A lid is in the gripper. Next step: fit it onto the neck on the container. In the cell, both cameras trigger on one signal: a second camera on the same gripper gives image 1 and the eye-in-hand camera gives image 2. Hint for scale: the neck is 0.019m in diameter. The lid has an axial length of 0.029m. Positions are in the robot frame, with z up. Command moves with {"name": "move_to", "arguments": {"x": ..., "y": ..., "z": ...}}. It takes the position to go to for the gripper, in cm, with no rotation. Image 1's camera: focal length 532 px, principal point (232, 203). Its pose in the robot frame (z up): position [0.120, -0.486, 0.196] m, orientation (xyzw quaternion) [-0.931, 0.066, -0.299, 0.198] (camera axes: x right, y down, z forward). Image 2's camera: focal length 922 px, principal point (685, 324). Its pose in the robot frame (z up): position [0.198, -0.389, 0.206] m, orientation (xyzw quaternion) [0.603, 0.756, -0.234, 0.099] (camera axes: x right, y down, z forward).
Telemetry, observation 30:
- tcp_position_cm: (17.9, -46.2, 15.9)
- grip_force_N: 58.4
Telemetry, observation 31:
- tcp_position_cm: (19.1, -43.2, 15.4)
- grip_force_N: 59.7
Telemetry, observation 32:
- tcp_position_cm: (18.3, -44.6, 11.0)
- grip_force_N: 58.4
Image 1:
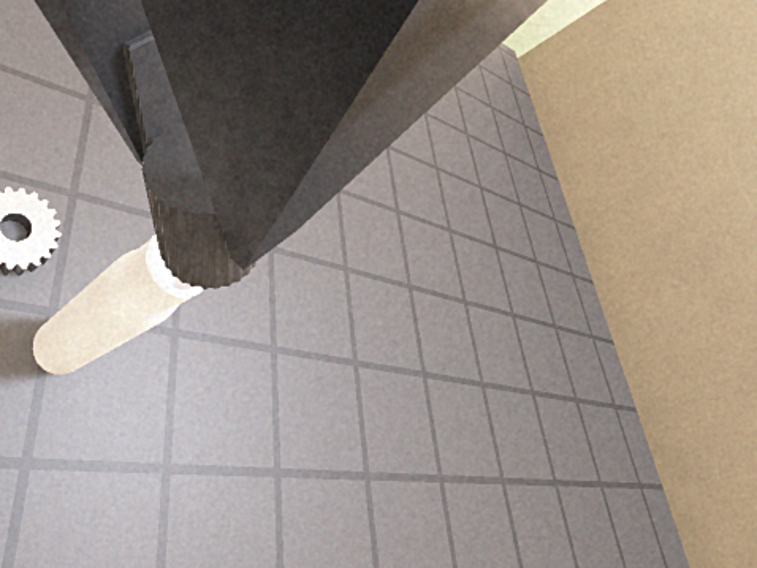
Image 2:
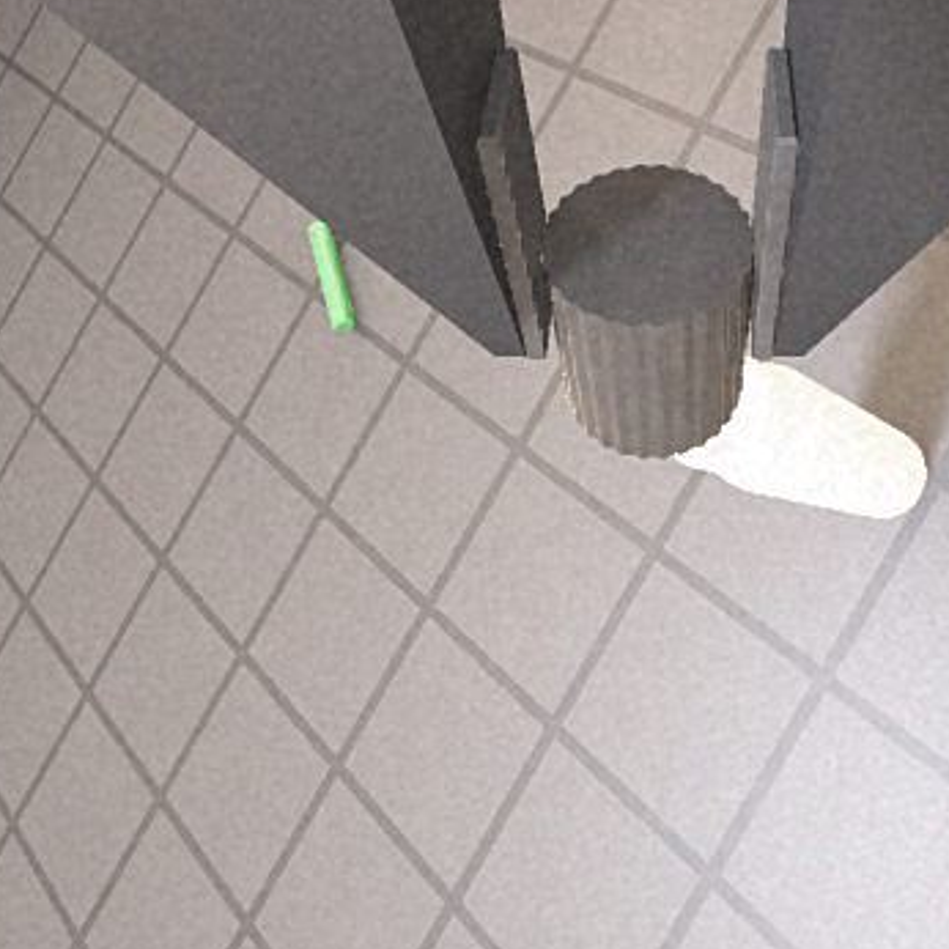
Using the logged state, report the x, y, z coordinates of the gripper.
(18.3, -44.6, 11.0)

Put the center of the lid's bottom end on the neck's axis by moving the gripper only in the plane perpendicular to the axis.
{"name": "move_to", "arguments": {"x": 18.4, "y": -44.5, "z": 11.0}}

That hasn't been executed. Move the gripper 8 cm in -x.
{"name": "move_to", "arguments": {"x": 10.3, "y": -44.6, "z": 11.0}}

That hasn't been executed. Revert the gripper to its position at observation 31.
{"name": "move_to", "arguments": {"x": 19.1, "y": -43.2, "z": 15.4}}
